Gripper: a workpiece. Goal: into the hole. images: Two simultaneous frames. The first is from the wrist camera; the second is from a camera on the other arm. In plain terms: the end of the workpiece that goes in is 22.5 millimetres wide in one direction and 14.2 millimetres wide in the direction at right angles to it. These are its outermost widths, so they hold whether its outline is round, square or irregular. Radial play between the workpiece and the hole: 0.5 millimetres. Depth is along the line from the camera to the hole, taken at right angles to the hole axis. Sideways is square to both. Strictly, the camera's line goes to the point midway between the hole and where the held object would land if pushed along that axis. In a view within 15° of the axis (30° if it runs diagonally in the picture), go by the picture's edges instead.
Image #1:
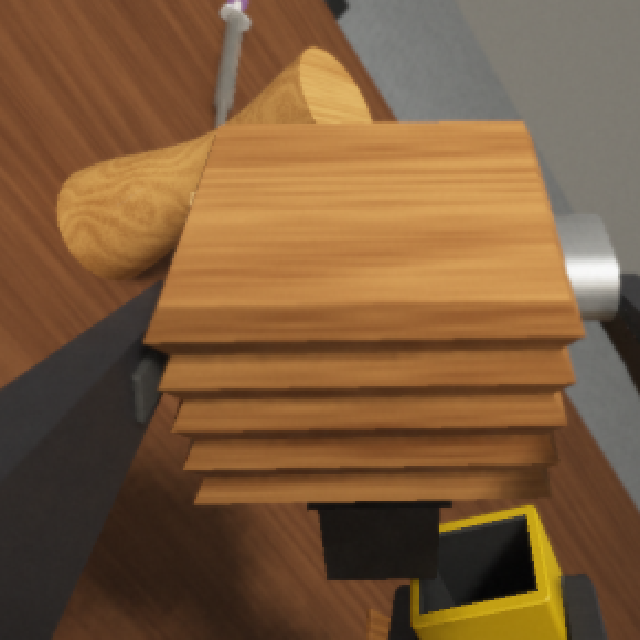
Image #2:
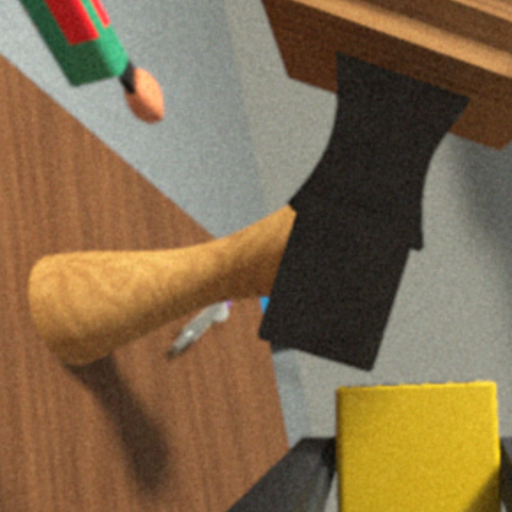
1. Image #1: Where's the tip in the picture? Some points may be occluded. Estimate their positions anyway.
[382, 545]
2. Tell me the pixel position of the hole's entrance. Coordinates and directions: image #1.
[474, 562]
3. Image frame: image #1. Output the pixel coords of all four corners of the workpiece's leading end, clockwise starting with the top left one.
[334, 514], [431, 512], [434, 578], [330, 580]
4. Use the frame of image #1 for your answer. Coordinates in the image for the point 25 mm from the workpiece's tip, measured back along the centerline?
[380, 481]
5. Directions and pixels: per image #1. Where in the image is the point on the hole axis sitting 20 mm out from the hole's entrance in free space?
[446, 502]
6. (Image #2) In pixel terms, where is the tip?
[317, 352]
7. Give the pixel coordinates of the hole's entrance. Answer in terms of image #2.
[411, 384]
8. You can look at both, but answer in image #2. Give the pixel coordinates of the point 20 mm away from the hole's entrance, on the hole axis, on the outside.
[408, 283]
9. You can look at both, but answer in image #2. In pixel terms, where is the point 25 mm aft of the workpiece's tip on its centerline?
[355, 232]
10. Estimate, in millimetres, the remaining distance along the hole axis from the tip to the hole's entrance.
6.9 mm
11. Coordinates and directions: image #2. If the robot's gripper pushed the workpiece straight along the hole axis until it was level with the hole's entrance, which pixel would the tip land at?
[317, 387]
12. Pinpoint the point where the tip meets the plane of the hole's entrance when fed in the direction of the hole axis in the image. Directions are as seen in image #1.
[393, 564]
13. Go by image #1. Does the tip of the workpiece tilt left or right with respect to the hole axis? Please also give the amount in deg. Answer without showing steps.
left, 13.3°
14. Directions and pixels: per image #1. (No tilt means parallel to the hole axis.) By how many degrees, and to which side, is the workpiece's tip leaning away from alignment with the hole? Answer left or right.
13.3 degrees, left
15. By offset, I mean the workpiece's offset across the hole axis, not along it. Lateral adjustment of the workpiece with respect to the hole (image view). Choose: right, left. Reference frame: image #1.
Right
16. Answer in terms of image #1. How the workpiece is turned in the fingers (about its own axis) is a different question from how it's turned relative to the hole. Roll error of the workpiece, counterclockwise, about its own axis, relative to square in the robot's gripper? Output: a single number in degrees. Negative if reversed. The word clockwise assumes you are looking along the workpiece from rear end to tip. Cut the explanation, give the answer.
0.0
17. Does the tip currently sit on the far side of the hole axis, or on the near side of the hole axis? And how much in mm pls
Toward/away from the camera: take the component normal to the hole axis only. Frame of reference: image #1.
far side, 10.4 mm
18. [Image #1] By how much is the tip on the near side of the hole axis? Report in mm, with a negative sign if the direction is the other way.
-10.4
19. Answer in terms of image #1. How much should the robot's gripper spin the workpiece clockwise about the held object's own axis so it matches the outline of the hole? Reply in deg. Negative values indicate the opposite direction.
0.0
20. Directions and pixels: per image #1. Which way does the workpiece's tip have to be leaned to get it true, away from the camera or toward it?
Toward
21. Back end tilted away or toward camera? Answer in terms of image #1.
toward
